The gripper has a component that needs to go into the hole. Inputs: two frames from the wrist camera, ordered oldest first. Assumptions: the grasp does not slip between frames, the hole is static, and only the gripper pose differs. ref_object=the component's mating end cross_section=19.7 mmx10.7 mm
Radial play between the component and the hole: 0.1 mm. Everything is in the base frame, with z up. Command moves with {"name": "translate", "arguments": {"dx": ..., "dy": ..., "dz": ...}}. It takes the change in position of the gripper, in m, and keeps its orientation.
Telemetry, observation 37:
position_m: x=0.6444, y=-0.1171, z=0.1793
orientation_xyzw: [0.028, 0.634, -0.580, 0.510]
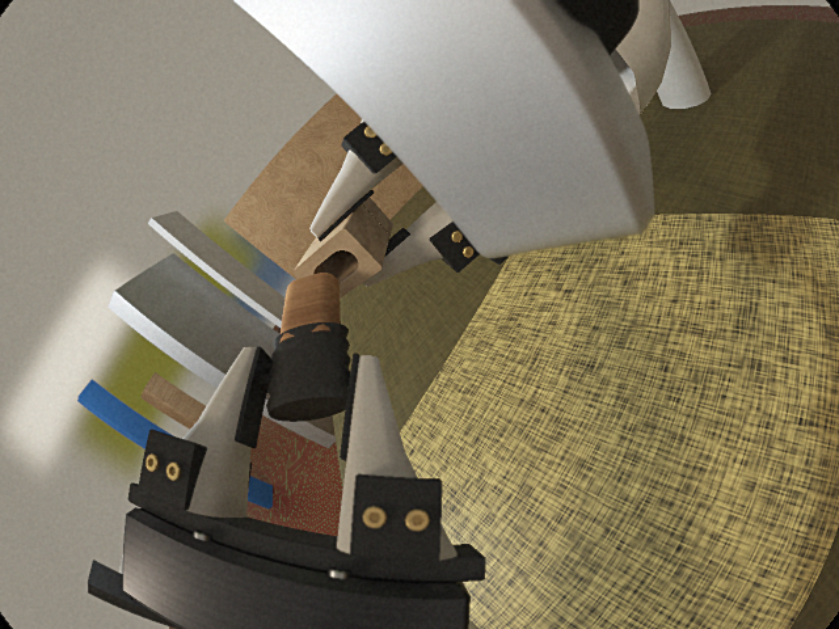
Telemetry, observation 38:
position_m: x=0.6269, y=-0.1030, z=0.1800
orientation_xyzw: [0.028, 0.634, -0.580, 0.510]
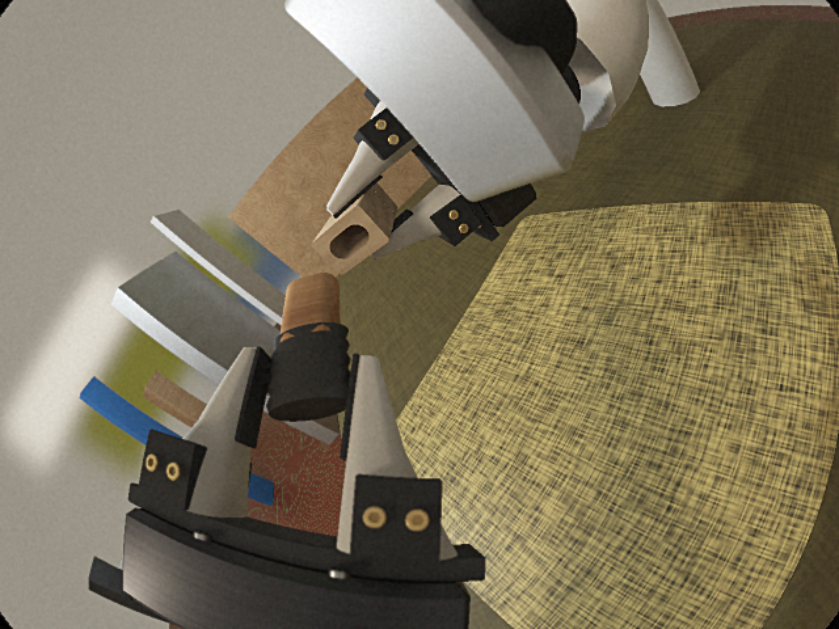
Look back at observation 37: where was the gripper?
x=0.6444, y=-0.1171, z=0.1793

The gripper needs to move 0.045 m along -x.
{"name": "translate", "arguments": {"dx": -0.0450, "dy": 0.0000, "dz": 0.0000}}
